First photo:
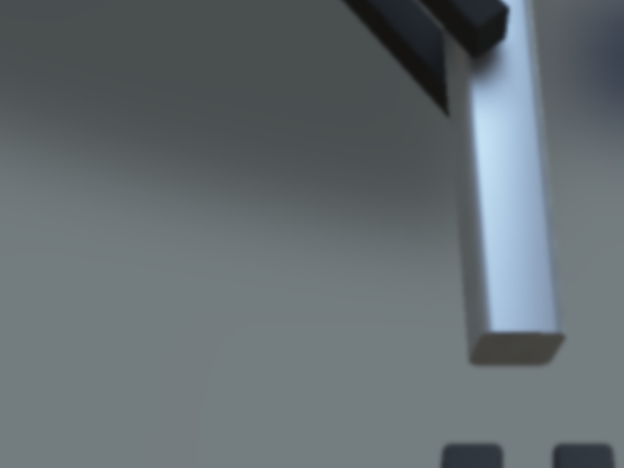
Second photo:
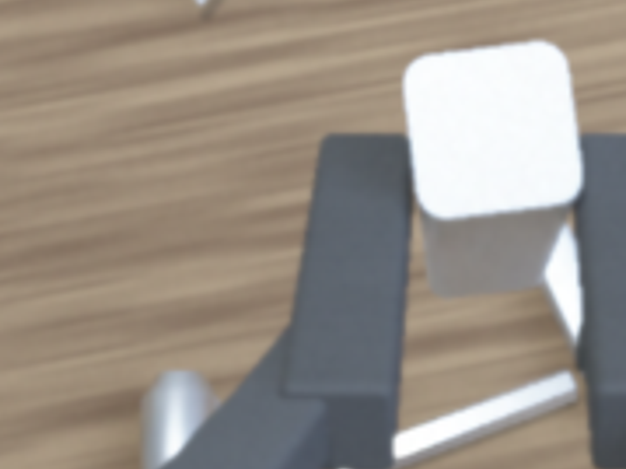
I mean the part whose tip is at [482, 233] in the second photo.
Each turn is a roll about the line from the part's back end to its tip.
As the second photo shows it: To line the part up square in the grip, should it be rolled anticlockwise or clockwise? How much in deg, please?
Clockwise, 7°
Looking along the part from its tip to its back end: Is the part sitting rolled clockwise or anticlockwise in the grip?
Clockwise
